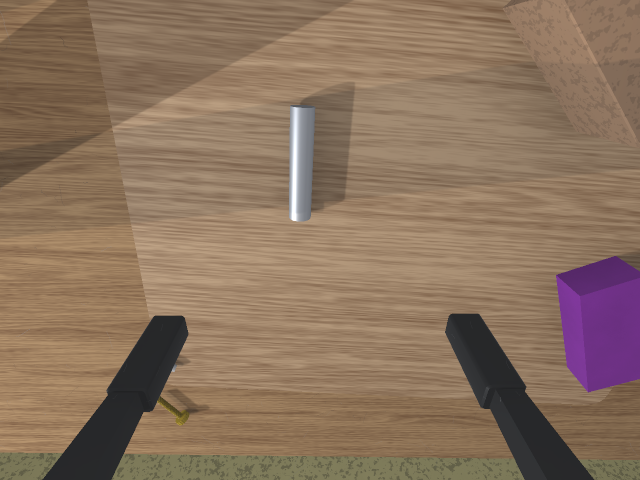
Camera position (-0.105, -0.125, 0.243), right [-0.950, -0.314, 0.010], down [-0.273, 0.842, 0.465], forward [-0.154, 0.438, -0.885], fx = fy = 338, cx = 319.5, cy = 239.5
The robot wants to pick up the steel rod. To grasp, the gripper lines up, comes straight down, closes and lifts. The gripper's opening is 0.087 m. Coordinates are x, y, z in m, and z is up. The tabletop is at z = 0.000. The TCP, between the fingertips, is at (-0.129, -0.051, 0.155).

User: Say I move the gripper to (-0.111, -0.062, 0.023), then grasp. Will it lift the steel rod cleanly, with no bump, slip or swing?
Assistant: No
